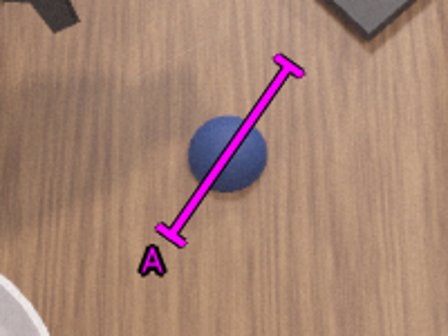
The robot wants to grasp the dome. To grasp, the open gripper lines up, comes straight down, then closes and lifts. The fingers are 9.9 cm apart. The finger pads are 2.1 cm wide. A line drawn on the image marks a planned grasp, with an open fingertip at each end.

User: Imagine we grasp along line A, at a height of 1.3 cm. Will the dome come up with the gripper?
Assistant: No.
